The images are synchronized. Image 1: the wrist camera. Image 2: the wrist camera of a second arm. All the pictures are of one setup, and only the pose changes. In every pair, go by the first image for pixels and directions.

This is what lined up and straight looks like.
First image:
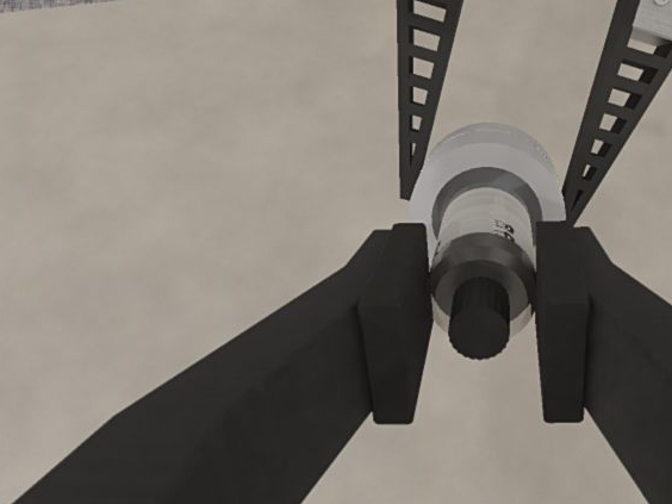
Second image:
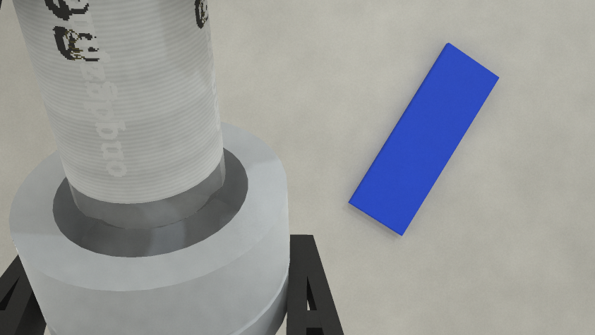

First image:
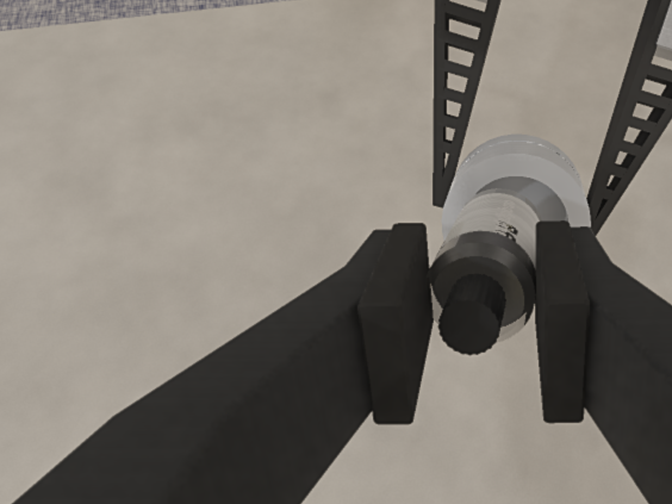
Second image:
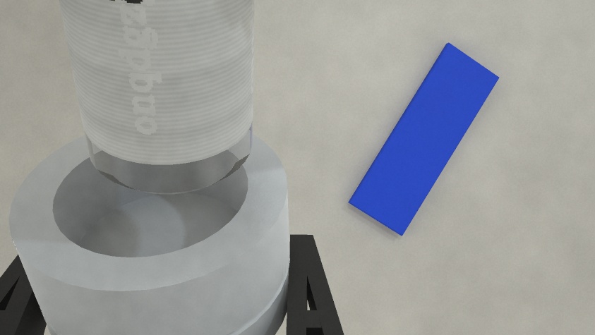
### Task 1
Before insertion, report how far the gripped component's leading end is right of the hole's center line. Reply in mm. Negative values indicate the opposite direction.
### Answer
-4.0
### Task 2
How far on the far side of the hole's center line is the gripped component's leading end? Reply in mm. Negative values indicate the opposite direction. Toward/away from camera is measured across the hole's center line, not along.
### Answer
-2.5
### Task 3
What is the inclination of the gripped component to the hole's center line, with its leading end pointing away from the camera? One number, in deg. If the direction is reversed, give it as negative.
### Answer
+2
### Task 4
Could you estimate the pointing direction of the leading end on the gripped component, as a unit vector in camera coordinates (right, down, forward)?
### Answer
[0.10, -0.41, 0.91]
